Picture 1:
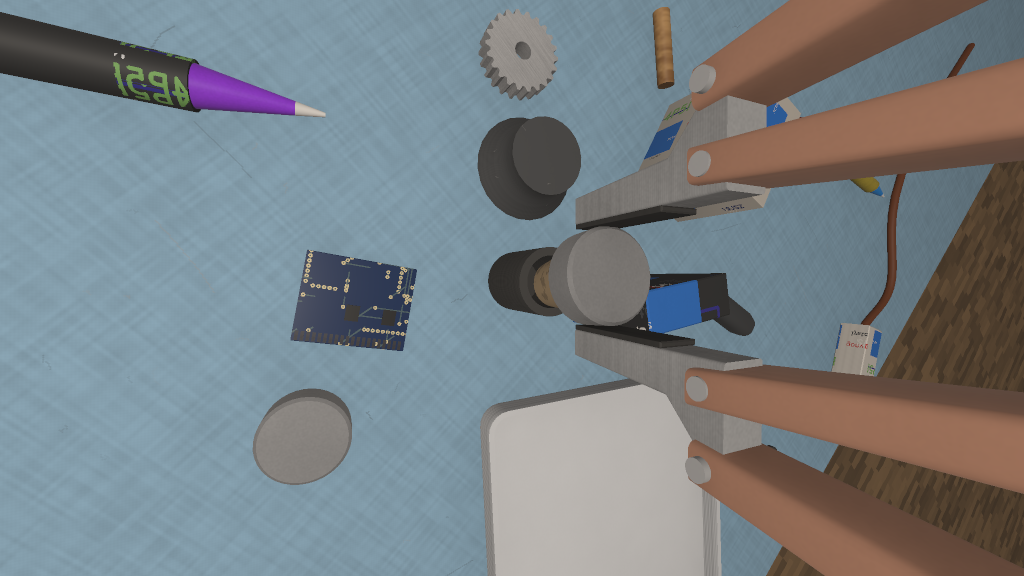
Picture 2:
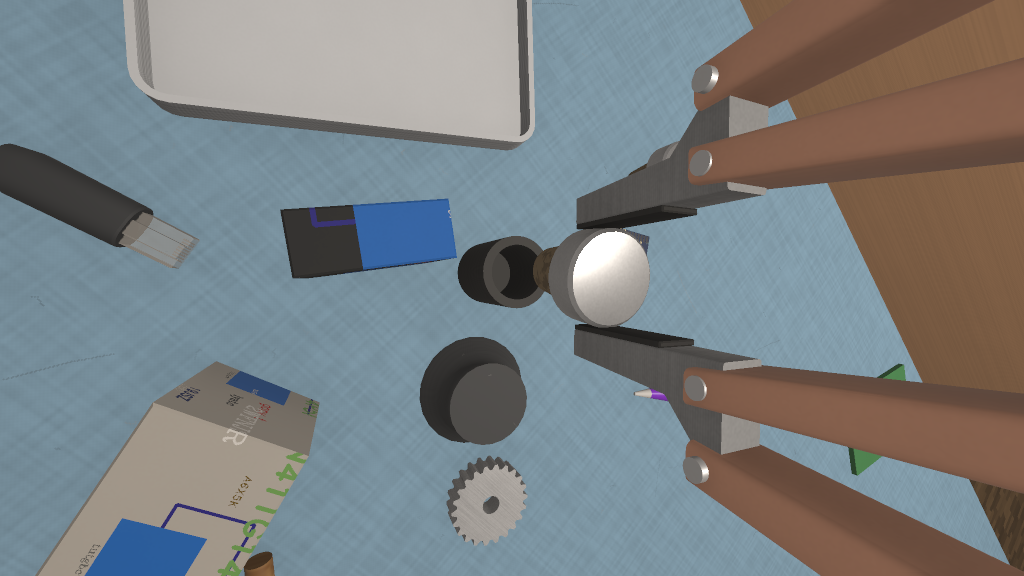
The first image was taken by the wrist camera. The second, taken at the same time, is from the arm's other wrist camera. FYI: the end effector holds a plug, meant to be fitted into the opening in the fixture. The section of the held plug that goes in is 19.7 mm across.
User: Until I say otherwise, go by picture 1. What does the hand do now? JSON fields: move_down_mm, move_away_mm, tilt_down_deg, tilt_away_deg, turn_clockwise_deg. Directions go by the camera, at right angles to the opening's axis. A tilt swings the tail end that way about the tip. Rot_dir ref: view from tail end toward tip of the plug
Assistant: {"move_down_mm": -0.8, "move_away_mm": 7.0, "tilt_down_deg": 5, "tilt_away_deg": 1, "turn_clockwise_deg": 0}
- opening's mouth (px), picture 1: (551, 281)
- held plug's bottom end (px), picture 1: (554, 284)
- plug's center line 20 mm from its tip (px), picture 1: (585, 279)
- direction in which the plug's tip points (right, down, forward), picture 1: [-0.39, 0.06, 0.92]
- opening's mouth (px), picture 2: (517, 272)
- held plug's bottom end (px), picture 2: (553, 270)
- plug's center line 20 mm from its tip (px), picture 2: (585, 275)
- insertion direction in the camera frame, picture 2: [-0.40, -0.02, 0.92]
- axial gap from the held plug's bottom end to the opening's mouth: 15.1 mm
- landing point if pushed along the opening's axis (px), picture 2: (534, 270)
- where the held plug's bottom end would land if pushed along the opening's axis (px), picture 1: (535, 283)
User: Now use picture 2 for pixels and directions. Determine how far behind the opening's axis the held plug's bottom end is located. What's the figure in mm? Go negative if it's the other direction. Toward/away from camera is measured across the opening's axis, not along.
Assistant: 7.0
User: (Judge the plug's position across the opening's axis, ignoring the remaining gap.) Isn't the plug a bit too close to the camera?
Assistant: No
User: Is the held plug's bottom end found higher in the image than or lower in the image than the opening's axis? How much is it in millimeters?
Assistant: 0.2 mm higher
